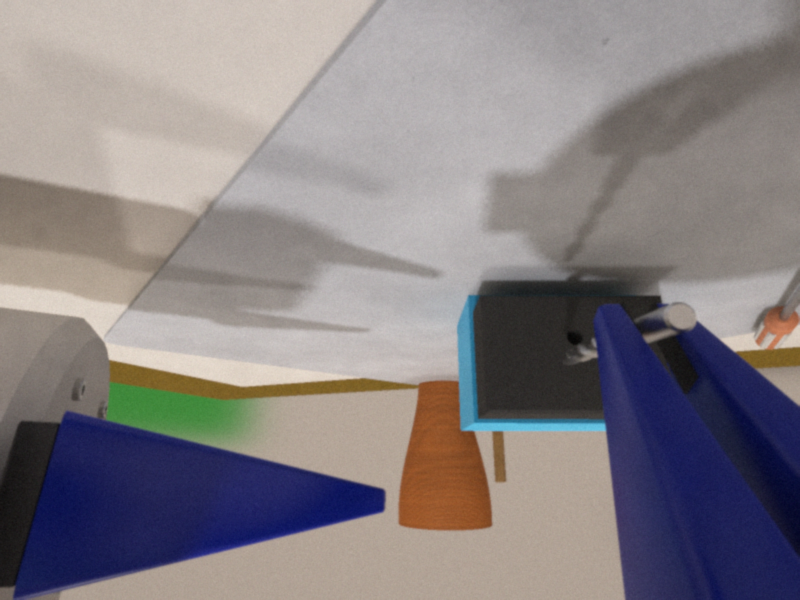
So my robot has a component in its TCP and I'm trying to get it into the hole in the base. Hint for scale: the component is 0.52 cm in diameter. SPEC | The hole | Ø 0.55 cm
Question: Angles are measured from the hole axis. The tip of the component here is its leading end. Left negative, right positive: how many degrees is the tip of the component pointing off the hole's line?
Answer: 5°
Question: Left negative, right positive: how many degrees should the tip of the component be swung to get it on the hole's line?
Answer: -5°
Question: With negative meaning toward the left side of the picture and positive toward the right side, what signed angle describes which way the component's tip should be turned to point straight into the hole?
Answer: -5°
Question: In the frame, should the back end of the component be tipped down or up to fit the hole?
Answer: up
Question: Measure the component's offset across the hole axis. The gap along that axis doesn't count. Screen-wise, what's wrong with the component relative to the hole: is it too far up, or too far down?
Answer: It's too far down on the screen.
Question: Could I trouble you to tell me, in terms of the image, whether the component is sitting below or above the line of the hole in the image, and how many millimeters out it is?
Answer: Below, 8.4 mm
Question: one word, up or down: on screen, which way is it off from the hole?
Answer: down
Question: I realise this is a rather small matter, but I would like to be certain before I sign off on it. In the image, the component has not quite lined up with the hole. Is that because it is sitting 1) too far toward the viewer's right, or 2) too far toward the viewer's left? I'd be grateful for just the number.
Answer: 2
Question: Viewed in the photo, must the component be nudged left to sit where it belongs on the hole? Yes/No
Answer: No
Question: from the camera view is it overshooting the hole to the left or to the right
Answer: to the left
